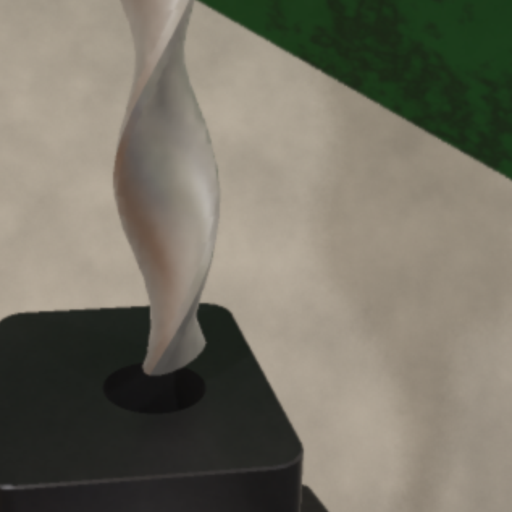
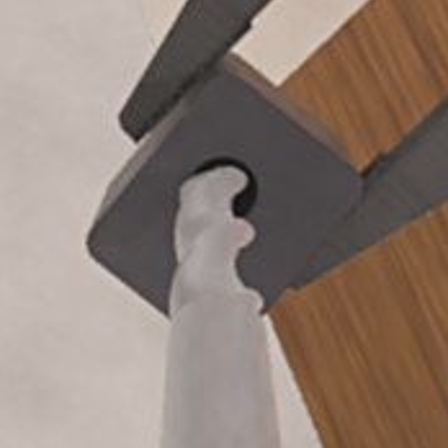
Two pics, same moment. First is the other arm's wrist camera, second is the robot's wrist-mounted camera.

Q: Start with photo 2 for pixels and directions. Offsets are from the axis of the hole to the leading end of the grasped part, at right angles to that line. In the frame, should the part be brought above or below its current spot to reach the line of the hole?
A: Below

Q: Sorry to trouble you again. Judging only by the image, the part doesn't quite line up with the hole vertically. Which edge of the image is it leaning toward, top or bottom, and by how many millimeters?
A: Top, 2 mm

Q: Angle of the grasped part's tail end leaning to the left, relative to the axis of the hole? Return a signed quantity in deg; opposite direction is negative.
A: -1

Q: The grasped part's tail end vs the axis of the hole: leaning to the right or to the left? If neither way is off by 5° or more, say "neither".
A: neither

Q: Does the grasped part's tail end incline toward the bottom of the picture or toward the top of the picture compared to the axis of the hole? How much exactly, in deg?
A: 3° down

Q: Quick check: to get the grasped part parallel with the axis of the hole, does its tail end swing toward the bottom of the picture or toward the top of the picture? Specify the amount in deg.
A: 3° up
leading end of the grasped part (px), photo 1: (175, 354)
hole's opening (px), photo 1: (154, 386)
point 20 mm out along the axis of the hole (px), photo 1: (153, 234)
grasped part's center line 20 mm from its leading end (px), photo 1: (167, 196)
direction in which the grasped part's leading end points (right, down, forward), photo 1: [0.06, 0.97, 0.25]
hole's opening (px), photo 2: (223, 191)
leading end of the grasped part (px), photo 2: (213, 186)
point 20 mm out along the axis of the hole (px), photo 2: (223, 215)
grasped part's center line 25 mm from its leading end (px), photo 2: (214, 227)
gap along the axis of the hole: 4 mm
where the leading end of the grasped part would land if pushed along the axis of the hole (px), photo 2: (213, 181)
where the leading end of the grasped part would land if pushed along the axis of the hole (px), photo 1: (175, 386)

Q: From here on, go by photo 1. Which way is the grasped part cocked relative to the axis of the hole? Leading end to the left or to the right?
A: right

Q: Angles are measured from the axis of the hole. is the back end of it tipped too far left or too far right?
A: left
